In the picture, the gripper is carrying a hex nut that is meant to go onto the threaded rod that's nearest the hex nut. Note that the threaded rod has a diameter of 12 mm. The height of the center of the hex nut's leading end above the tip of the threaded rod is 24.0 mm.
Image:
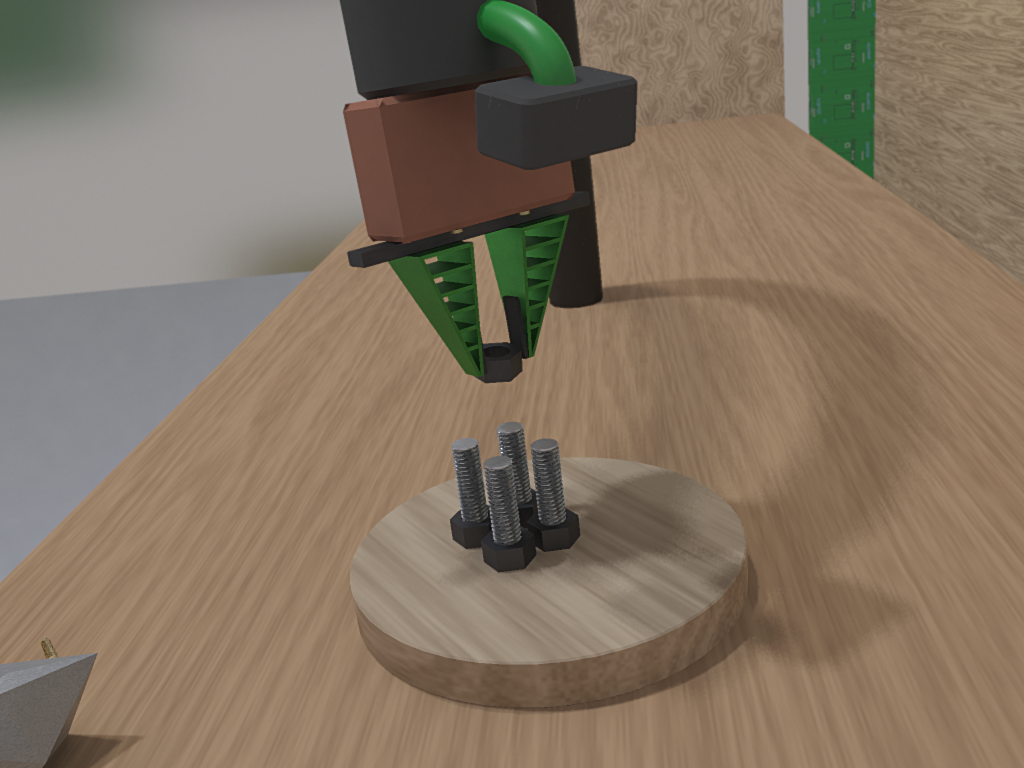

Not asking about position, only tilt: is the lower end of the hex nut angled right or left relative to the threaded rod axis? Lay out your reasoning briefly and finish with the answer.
Lower end at [496, 373]
10 mm back along its center line: [495, 352]
If it were straight, that would be at [494, 351]
The difference has a component of 1.4 px right
At about 2.36 px/mm, that's 1.4 / 2.36 = 0.6 mm
Its tail end leans asin(0.6 / 10) = 3° that way, so its lower end points left
Answer: left
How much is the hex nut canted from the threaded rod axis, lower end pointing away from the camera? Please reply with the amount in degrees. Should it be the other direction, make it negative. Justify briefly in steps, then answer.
Lower end at [496, 373]
10 mm back along its center line: [495, 352]
If it were straight, that would be at [494, 351]
The difference has a component of 0.6 px towards the camera
At about 0.76 px/mm, that's 0.6 / 0.76 = 0.8 mm
Its tail end leans asin(0.8 / 10) = 5° that way, so its lower end points away from the camera
Answer: 5
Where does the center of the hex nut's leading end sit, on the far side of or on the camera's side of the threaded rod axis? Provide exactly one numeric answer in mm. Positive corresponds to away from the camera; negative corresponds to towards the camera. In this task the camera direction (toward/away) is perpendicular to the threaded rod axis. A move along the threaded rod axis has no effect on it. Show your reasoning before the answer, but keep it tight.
Lower end at [496, 373], threaded rod at [509, 426]
Gap along the axis ≈ 24.0 mm
Pushed straight on, it lands at [503, 424]
Its miss has a component of 2.8 px away from the camera
Scale that way ≈ 0.9 px/mm
Offset = 2.8 / 0.9 = 3.1 mm
Answer: 3.1
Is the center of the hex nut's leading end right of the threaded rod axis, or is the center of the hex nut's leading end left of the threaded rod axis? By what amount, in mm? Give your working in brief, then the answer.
Lower end at [496, 373], threaded rod at [509, 426]
Gap along the axis ≈ 24.0 mm
Pushed straight on, it lands at [503, 424]
Its miss has a component of 6.1 px left
Scale that way ≈ 2.3 px/mm
Offset = 6.1 / 2.3 = 2.7 mm
Answer: left, 2.7 mm
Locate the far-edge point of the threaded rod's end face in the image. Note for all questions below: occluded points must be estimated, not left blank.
[509, 421]
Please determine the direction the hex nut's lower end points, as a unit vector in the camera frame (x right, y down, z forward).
[0.05, 0.90, 0.42]
